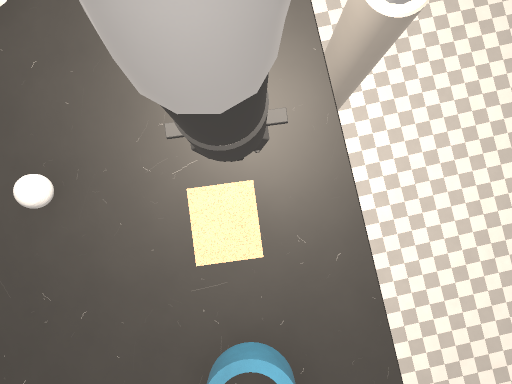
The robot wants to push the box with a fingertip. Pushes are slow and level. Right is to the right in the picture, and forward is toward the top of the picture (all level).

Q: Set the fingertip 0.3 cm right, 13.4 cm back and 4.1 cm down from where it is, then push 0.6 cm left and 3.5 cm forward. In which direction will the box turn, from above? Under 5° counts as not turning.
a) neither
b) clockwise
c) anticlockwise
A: a
